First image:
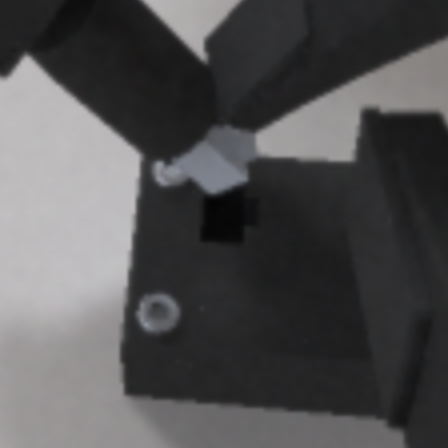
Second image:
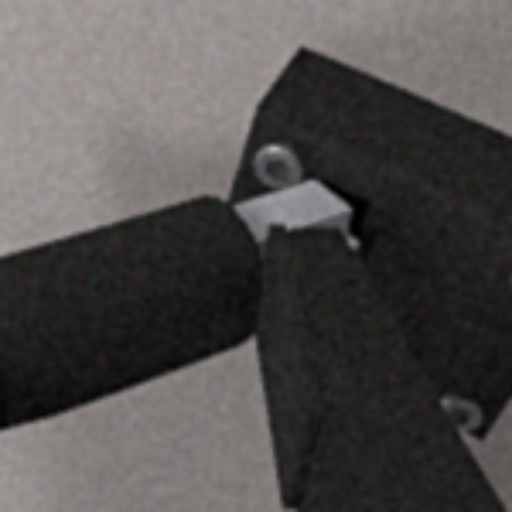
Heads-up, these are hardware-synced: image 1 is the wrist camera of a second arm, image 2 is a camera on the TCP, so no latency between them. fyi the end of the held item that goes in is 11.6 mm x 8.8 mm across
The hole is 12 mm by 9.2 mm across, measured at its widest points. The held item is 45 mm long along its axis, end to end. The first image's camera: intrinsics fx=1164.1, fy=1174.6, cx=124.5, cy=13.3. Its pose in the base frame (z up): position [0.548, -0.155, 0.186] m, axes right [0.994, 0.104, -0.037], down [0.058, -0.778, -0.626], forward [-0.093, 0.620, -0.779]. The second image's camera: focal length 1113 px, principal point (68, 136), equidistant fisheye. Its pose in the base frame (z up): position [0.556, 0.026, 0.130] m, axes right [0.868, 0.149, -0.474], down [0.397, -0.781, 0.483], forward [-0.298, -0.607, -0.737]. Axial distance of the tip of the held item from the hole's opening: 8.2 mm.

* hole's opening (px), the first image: (223, 209)
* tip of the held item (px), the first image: (227, 157)
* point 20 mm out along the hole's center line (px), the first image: (227, 142)
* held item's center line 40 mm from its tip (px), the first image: (78, 21)
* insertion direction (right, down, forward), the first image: [0.04, 0.63, 0.78]
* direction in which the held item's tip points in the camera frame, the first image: [0.56, 0.54, 0.63]
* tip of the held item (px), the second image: (325, 234)
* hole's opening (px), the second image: (333, 226)
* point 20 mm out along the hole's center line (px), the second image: (280, 323)
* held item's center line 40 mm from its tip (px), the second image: (23, 338)
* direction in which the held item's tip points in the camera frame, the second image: [0.87, -0.22, 0.45]
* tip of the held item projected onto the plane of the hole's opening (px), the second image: (344, 198)
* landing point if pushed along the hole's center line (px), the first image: (225, 183)
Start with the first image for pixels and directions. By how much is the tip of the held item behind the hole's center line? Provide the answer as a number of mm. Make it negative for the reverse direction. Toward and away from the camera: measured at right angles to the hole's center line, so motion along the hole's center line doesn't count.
5
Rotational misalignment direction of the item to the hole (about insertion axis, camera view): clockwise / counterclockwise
counterclockwise
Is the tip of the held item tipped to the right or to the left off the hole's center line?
right
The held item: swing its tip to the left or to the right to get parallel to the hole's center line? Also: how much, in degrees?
left, 32°
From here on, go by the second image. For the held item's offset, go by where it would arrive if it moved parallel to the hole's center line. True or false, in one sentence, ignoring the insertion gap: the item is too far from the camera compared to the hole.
False, it is not too far from the camera.
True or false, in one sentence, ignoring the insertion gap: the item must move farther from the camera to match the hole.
True, it must move farther from the camera.
